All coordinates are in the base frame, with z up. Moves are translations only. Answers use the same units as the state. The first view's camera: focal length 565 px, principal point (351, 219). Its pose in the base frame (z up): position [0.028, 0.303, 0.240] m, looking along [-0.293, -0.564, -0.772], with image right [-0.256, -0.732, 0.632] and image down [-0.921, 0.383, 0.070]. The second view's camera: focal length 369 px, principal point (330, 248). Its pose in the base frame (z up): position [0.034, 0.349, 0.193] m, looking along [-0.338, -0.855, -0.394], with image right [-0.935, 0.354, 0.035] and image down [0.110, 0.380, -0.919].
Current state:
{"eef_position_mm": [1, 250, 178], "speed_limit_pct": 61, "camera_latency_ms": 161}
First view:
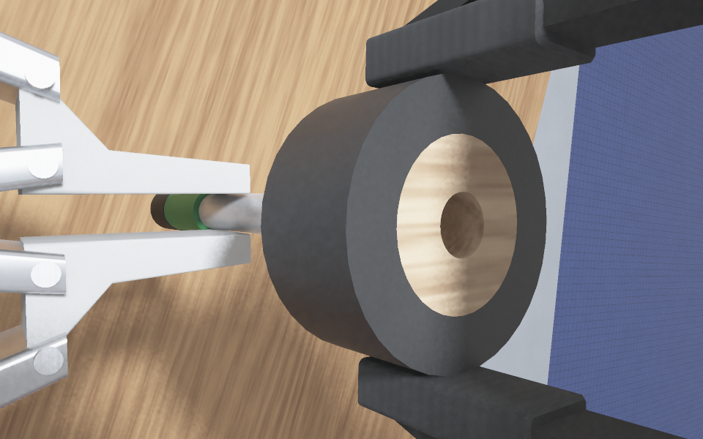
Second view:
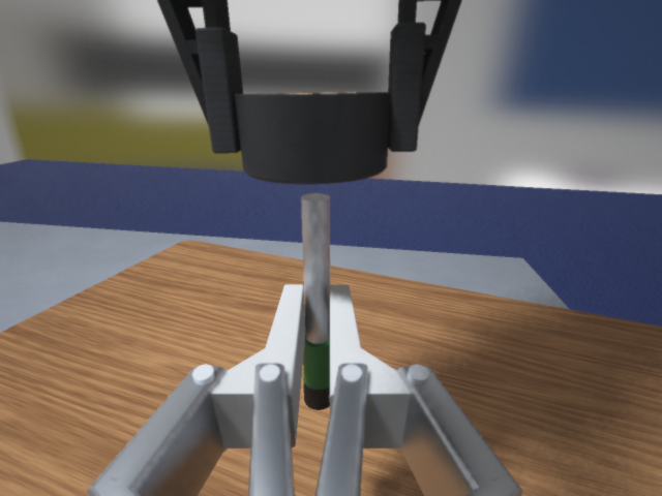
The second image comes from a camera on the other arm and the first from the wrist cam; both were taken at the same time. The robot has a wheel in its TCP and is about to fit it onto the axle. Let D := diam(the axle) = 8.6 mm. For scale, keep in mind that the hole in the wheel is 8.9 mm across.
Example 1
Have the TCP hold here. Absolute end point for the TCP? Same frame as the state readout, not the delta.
[1, 250, 178]
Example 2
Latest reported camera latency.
161 ms
